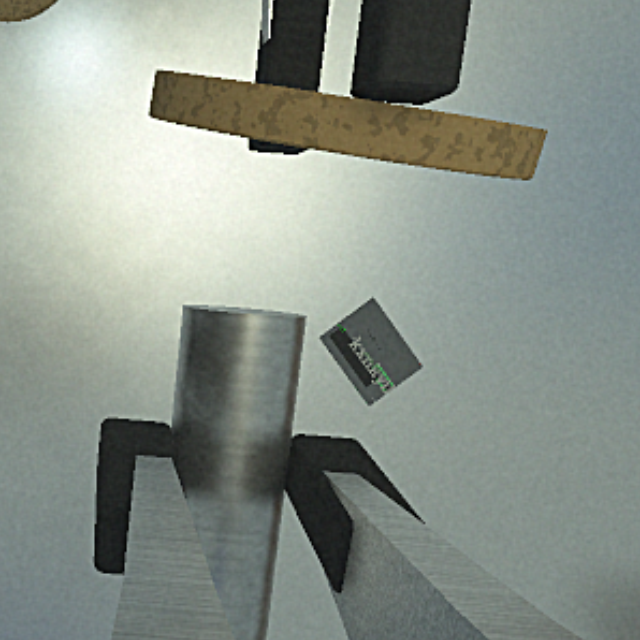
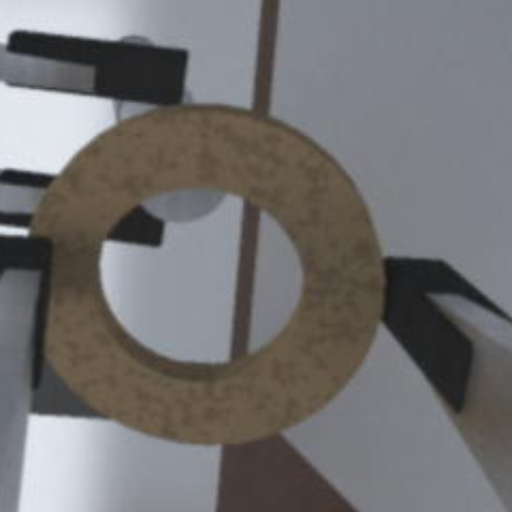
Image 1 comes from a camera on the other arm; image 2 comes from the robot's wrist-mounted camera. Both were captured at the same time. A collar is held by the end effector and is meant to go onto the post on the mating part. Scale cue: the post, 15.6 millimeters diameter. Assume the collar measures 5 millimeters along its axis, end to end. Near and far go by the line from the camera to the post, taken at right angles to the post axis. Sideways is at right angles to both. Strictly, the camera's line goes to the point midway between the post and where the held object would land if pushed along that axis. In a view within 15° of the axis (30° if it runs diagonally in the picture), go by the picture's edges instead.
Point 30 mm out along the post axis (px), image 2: [204, 226]

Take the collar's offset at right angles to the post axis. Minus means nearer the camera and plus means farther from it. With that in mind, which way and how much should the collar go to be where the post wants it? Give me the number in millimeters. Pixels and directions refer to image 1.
-3 mm

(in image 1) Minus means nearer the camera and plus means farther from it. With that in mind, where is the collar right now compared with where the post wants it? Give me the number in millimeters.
+3 mm
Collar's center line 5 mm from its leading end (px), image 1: [343, 103]
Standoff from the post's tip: 21 mm
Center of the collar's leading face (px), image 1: [333, 145]
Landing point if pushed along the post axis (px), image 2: [184, 230]
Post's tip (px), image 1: [244, 310]
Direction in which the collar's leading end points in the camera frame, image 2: [0.19, -0.34, 0.92]
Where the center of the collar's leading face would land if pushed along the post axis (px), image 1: [311, 315]
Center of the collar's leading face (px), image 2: [199, 273]

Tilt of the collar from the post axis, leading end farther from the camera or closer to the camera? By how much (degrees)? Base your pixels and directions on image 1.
9 degrees farther

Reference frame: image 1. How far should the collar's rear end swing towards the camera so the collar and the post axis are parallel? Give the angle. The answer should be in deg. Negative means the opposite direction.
-9
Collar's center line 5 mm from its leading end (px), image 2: [197, 287]
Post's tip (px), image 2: [181, 174]

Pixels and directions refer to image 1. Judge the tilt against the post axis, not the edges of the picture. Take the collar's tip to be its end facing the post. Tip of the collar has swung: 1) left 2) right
1

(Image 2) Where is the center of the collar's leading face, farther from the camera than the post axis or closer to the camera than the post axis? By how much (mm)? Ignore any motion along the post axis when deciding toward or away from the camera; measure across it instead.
9 mm farther

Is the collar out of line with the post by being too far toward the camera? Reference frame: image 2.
No
